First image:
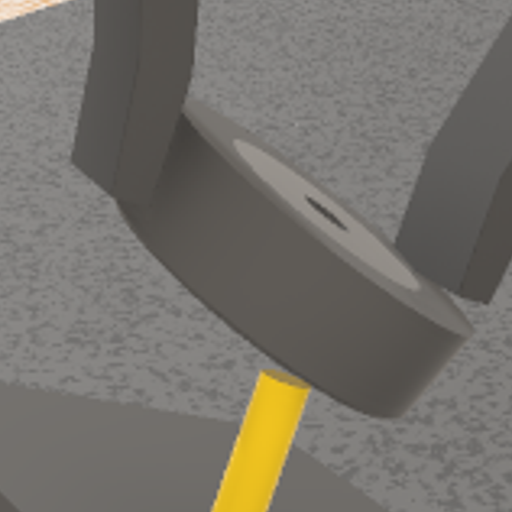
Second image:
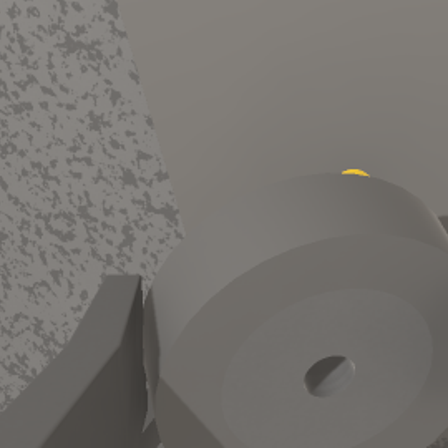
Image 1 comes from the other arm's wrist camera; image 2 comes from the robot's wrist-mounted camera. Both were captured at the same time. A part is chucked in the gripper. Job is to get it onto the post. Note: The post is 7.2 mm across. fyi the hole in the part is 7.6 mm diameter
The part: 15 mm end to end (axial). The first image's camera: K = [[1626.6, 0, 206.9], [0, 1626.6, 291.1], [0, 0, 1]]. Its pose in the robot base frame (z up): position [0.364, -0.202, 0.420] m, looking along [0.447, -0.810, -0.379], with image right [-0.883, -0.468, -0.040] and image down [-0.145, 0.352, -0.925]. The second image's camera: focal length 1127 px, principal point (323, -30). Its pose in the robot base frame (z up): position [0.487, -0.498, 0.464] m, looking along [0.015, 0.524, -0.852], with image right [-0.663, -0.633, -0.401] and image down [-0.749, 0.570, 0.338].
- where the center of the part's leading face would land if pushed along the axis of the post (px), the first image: (233, 369)
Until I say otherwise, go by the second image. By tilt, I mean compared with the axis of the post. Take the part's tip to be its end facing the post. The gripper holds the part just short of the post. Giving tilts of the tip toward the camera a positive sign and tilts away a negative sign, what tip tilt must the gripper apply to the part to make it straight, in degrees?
-11°
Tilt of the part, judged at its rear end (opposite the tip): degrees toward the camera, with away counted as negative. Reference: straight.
-11°
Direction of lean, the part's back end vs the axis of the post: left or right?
right
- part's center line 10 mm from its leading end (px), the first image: (304, 242)
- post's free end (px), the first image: (286, 378)
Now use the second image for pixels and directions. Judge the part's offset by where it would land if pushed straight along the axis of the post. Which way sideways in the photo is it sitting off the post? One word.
left
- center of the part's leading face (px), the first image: (257, 300)
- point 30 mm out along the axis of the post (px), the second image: (364, 375)
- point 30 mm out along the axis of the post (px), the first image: (359, 170)
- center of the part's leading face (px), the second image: (301, 305)
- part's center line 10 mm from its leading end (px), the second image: (320, 352)
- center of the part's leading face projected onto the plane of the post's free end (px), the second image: (302, 270)
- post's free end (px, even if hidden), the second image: (357, 258)
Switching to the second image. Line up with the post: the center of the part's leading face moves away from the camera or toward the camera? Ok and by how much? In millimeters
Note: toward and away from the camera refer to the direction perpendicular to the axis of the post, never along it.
toward, 2 mm
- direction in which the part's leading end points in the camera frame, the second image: [-0.29, -0.42, 0.86]
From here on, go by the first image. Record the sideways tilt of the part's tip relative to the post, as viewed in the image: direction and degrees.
Left, 19°
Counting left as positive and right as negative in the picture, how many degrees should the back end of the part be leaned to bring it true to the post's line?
19°
